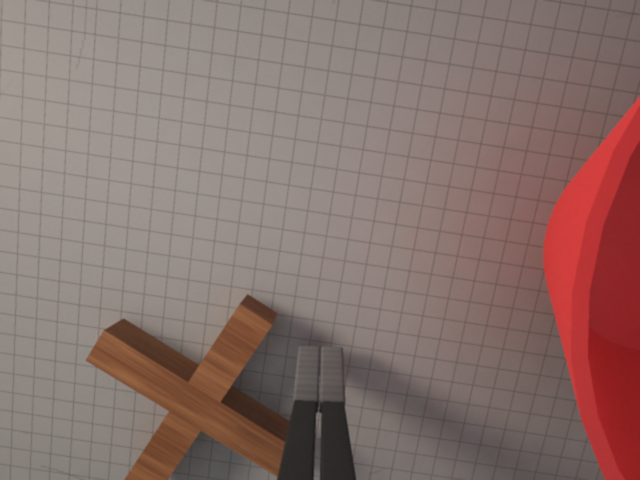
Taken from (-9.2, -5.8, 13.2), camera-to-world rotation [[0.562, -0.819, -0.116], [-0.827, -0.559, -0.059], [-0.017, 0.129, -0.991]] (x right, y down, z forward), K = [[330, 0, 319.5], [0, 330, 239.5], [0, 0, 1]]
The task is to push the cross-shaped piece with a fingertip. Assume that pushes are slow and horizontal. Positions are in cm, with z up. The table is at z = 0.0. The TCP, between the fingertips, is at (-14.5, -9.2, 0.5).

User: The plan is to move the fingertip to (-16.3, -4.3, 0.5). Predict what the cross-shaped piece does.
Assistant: It slides, and turns counterclockwise by about 35° (seen from above).
